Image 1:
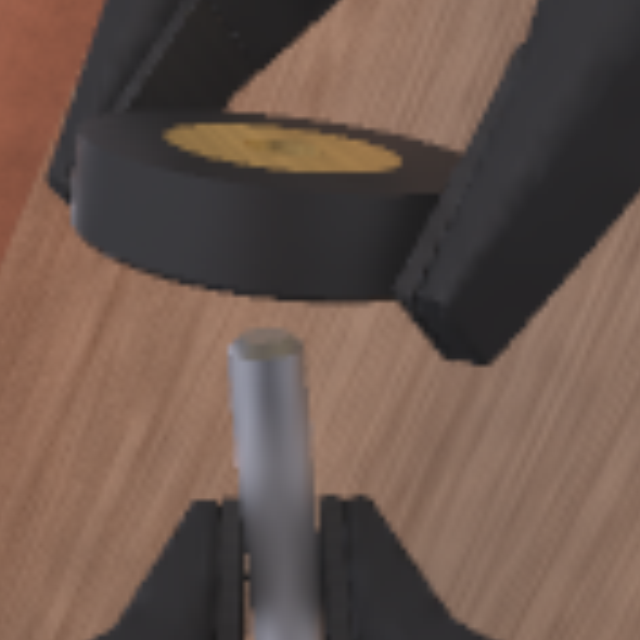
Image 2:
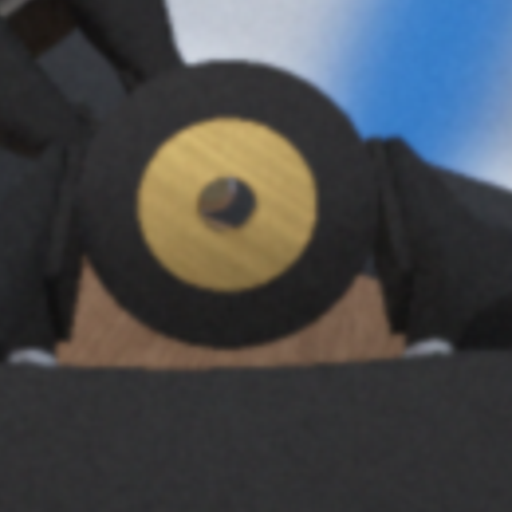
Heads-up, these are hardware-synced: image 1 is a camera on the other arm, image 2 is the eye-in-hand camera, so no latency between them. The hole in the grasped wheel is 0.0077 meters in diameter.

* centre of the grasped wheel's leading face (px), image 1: (271, 243)
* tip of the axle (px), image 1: (264, 335)
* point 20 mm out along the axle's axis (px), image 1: (247, 130)
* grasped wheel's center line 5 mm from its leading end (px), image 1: (277, 193)
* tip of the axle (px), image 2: (212, 185)
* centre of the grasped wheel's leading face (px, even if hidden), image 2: (227, 202)
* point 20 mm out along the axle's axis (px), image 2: (235, 173)
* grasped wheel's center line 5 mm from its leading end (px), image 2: (227, 203)
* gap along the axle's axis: 0.0084 m
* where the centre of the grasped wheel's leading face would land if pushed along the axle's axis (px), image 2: (218, 205)
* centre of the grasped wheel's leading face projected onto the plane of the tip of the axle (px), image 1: (278, 325)
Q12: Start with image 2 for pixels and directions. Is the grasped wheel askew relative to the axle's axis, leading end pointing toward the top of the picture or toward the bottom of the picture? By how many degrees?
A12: 6° up
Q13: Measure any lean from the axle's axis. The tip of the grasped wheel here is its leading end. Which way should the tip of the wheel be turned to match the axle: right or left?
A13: Left
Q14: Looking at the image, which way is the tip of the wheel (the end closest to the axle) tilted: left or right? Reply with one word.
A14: right
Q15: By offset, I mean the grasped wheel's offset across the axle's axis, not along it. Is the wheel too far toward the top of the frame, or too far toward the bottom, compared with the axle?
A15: Too far toward the bottom
